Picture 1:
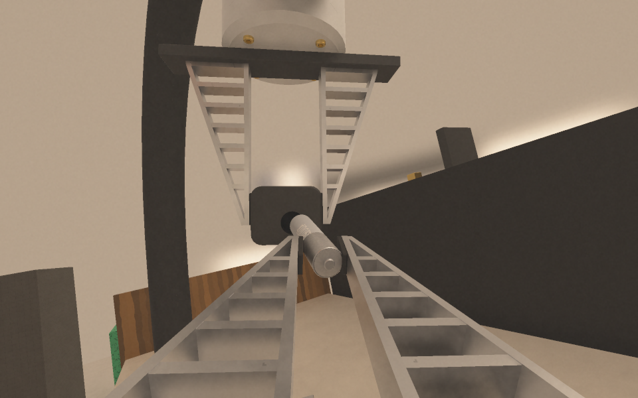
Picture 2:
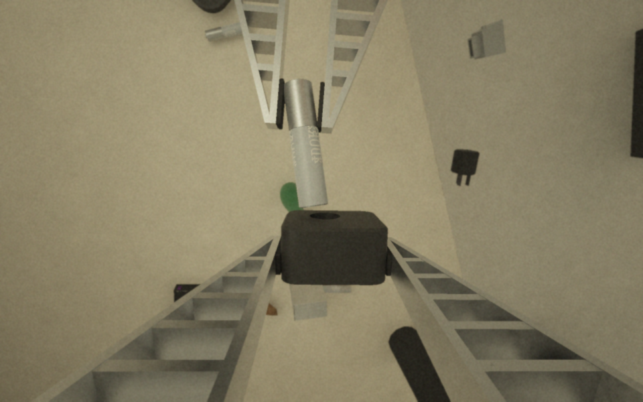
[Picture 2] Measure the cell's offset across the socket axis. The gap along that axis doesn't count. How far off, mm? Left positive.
4.0 mm

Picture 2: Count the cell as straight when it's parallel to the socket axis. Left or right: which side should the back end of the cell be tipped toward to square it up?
Right

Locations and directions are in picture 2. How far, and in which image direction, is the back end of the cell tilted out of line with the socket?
9° to the left

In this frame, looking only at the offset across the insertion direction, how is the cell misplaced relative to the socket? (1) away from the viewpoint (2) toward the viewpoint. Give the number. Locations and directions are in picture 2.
1

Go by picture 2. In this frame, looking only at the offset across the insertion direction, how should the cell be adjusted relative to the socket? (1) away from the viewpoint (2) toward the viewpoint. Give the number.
2

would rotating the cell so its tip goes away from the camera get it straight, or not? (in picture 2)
yes
